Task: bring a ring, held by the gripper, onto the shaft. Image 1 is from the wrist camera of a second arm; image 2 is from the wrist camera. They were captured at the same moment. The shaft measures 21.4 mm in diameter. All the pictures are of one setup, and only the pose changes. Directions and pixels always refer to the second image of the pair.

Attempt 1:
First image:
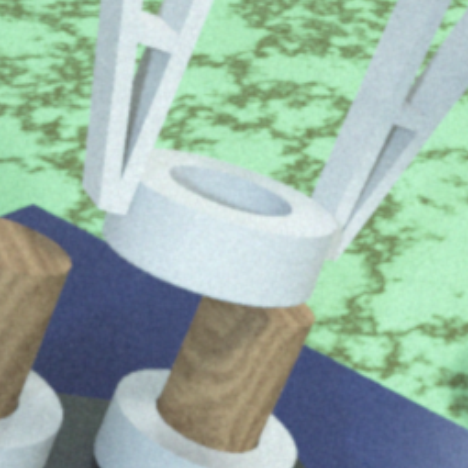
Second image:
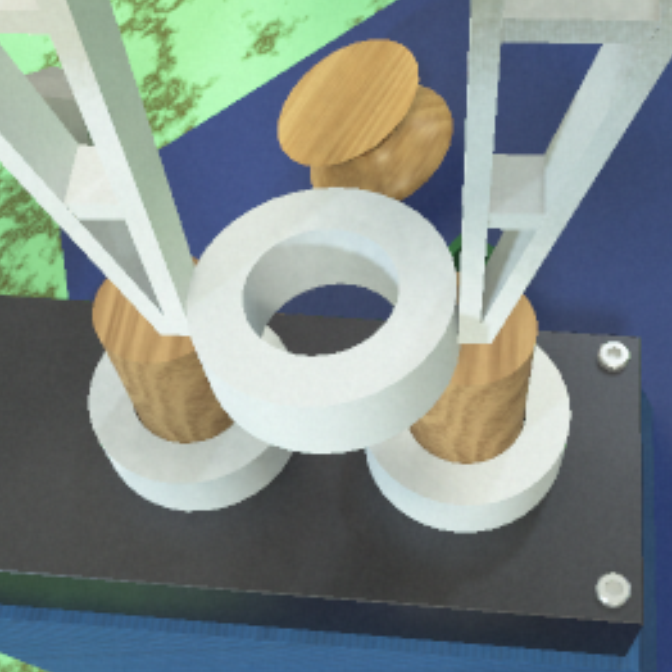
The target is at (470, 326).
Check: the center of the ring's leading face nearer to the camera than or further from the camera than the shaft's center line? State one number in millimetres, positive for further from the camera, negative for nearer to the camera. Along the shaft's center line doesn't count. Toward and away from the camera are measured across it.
-7.5

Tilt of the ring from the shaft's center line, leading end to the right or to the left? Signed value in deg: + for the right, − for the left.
3

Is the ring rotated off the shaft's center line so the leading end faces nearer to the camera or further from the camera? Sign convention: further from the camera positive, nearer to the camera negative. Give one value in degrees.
-4

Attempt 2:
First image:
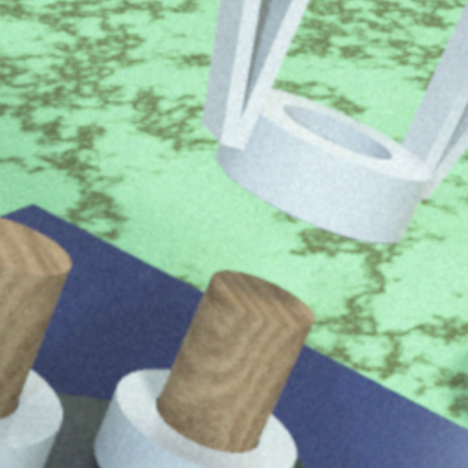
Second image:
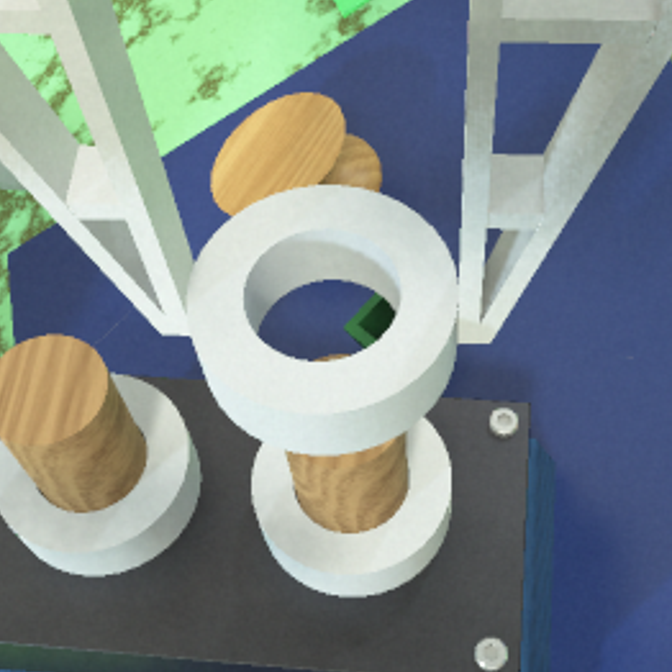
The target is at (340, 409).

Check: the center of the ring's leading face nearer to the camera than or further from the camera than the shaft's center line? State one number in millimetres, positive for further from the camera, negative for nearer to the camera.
0.0

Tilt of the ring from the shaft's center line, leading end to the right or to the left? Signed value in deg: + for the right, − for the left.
0

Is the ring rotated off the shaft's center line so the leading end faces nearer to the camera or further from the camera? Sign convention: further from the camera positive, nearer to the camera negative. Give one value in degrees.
0

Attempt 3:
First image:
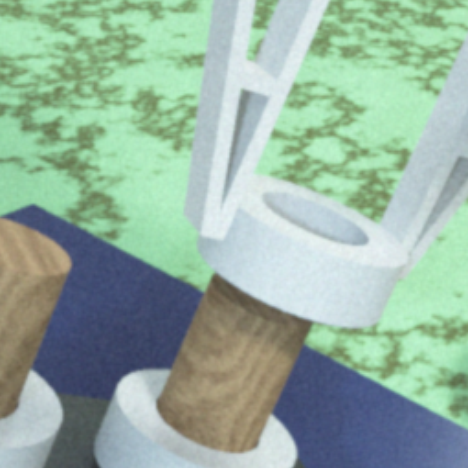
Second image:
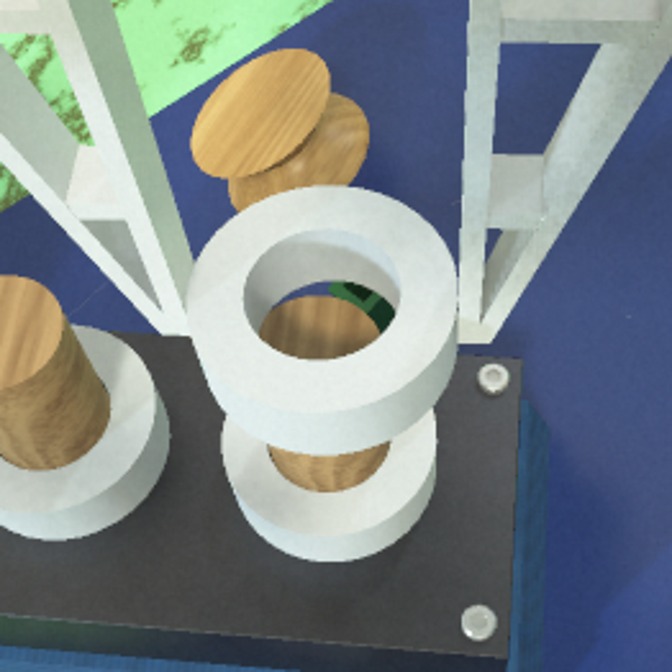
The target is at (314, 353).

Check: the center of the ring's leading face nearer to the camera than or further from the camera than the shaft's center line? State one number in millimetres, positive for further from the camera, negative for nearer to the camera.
-1.6

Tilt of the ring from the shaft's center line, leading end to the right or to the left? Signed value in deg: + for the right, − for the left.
0

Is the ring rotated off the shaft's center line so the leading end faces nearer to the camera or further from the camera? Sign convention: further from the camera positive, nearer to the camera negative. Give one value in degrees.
-1

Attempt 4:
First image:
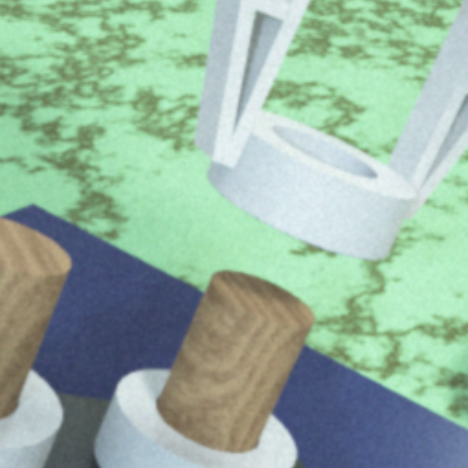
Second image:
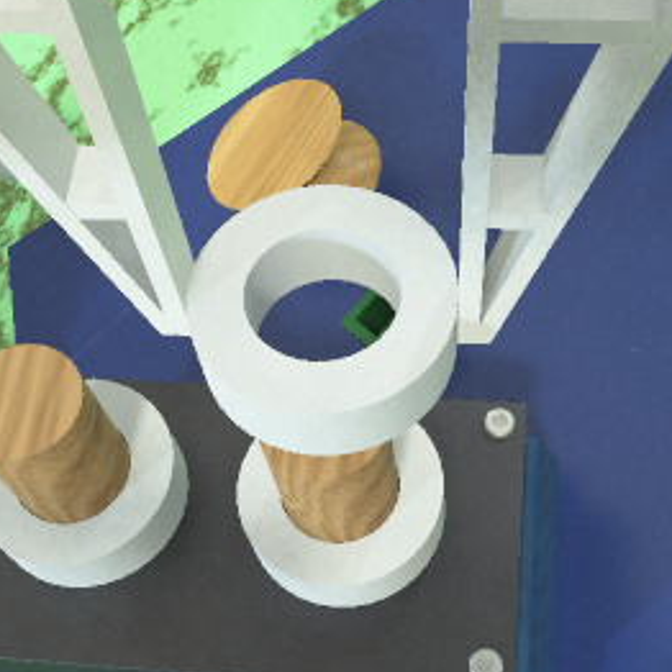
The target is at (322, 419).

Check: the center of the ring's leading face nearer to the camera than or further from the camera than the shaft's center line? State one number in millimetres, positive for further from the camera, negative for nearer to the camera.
4.0

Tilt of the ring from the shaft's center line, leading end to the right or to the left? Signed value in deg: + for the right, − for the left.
-2

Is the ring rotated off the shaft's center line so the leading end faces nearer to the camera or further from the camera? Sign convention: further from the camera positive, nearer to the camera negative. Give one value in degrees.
-1

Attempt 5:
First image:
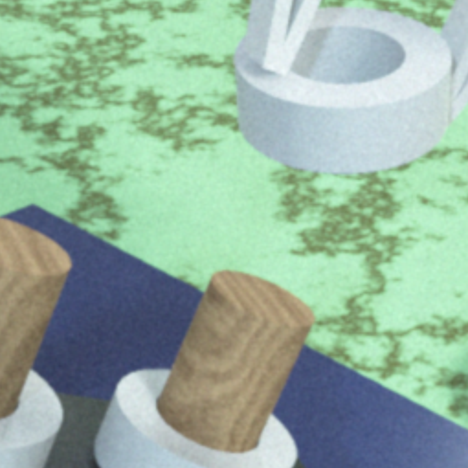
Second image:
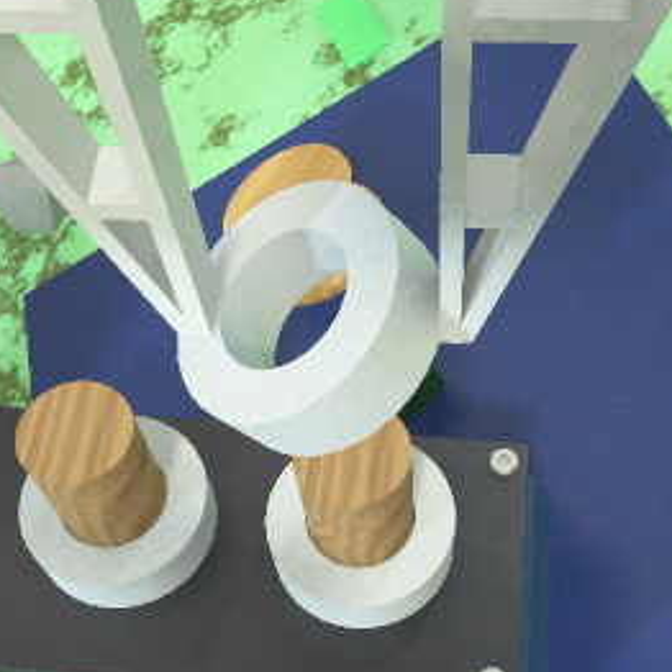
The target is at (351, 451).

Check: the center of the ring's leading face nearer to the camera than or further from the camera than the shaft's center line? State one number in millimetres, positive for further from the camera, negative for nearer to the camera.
0.0

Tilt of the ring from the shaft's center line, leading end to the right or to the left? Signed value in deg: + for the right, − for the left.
30

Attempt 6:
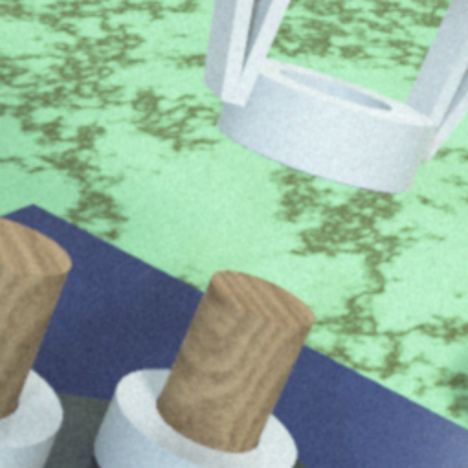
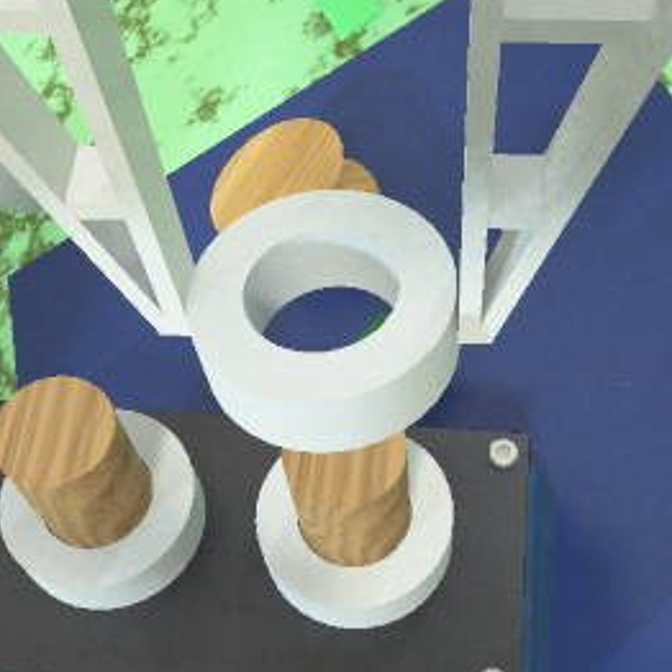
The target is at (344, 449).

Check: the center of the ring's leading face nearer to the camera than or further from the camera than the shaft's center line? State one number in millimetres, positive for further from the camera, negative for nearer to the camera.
3.7

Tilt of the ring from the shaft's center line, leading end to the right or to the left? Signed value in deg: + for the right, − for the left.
2

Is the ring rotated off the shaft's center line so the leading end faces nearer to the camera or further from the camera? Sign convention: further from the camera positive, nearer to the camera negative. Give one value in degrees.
-6
